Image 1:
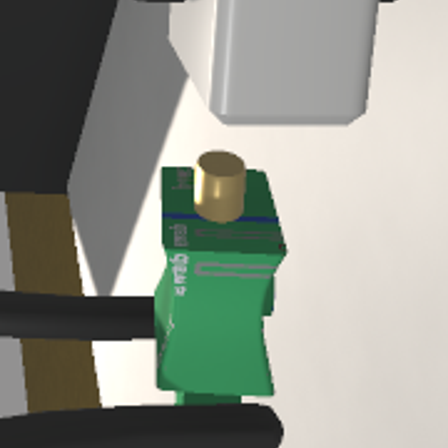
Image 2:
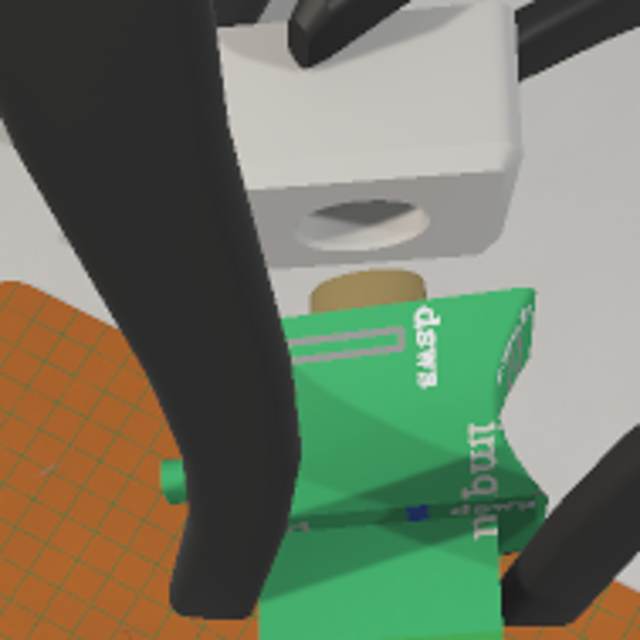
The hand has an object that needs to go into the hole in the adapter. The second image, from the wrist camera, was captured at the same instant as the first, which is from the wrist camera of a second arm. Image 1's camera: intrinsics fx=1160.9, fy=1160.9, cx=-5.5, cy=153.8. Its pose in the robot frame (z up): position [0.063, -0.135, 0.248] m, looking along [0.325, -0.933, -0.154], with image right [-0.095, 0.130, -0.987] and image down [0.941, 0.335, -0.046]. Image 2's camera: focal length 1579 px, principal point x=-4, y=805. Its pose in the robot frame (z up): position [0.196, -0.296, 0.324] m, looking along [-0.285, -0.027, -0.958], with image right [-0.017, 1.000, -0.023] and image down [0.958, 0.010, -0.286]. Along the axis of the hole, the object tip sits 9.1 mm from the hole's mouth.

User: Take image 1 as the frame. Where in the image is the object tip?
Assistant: x=221, y=163

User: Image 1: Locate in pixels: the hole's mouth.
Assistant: x=266, y=93

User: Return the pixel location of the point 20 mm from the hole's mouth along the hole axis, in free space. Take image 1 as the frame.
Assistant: x=253, y=243

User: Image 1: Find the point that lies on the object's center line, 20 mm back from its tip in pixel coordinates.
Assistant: x=211, y=306

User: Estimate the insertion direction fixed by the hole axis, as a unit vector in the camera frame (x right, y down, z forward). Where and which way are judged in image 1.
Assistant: [0.00, -0.94, -0.34]

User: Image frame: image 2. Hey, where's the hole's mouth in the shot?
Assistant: x=360, y=226

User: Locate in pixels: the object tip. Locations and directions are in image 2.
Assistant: x=366, y=286

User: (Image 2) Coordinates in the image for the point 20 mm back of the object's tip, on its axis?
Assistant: x=374, y=491

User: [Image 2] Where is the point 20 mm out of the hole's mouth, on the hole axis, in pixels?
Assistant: x=366, y=420

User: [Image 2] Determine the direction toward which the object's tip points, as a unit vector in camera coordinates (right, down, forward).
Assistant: [0.01, -0.98, 0.19]

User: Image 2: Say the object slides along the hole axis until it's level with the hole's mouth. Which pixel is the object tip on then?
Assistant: x=363, y=197

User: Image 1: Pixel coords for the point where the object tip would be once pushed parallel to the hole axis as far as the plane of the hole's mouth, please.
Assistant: x=226, y=93

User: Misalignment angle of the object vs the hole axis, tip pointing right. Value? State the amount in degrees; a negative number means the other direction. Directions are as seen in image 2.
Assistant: 0

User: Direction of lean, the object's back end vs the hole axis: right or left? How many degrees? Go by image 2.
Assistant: 0°

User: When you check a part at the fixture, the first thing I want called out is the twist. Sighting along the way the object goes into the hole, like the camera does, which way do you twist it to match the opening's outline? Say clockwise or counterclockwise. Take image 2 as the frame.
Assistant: clockwise

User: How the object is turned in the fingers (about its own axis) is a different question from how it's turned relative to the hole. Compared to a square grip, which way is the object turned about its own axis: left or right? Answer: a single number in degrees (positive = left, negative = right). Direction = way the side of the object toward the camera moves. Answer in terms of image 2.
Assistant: 16

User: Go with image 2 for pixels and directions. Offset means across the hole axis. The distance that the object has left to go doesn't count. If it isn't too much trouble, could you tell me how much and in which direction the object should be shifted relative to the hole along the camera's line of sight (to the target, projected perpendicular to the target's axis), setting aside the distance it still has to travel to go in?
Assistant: 4.9 mm away from the camera

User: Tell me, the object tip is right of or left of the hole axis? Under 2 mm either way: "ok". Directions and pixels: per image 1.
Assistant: left
